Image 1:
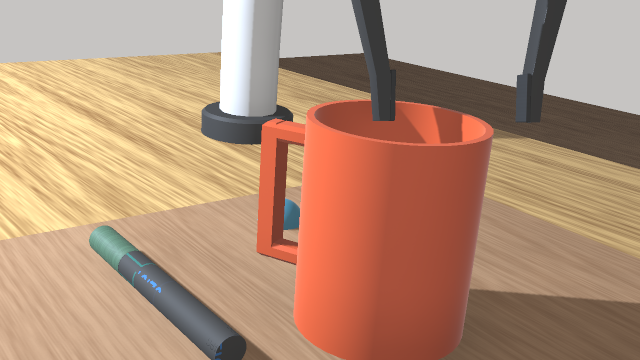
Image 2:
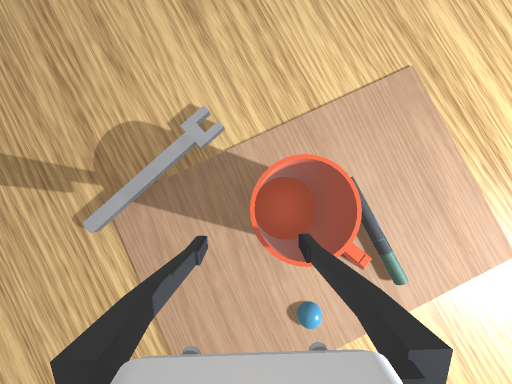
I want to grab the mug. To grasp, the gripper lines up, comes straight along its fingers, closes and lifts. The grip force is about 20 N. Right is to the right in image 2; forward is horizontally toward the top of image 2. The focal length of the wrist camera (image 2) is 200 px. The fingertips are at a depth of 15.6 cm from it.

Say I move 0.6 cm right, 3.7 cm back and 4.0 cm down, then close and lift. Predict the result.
The fingers miss it, and close on air.
